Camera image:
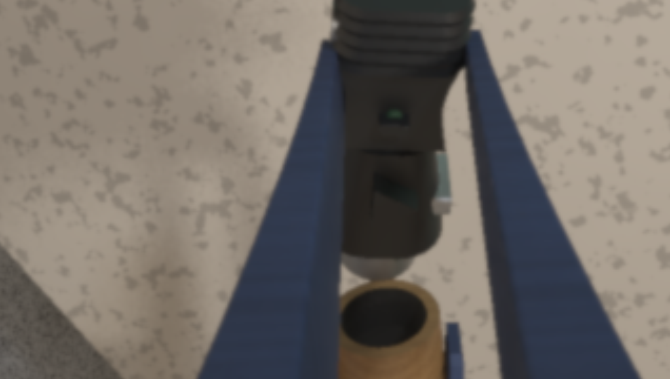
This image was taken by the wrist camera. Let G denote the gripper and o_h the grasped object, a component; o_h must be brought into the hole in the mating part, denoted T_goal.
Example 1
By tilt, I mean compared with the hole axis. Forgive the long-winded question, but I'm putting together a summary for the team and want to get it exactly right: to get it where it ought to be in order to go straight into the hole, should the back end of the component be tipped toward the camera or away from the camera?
Away
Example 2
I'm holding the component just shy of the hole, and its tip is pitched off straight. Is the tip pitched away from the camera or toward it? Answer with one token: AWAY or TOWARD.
AWAY
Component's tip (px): (375, 249)
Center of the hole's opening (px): (383, 316)
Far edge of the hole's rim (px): (379, 287)
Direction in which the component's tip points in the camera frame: [-0.06, 0.78, 0.62]
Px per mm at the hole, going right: 4.9
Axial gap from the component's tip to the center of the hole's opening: 17.0 mm
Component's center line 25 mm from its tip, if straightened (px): (362, 142)
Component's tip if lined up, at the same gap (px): (375, 249)
